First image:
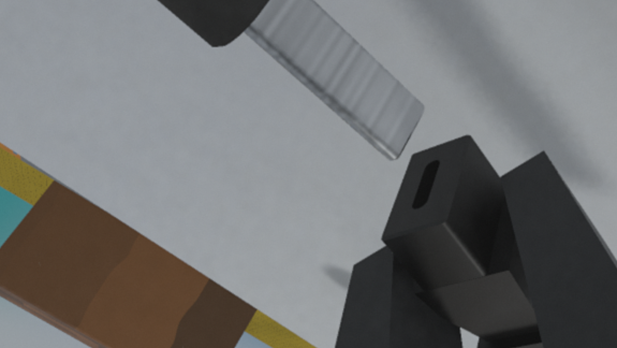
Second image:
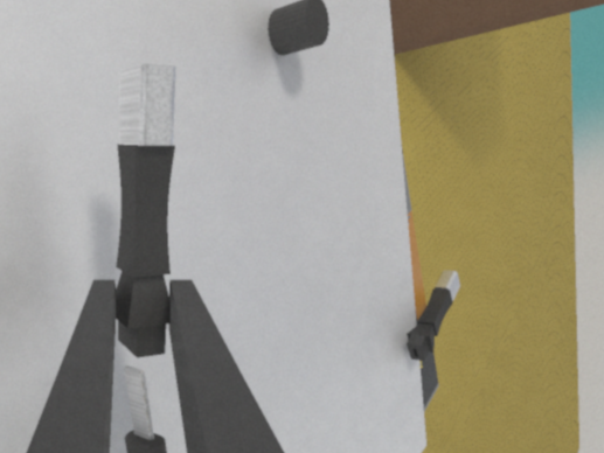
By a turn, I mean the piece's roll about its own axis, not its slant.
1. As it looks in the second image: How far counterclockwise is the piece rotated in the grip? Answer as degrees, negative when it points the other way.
22
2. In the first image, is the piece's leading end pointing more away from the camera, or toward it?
toward
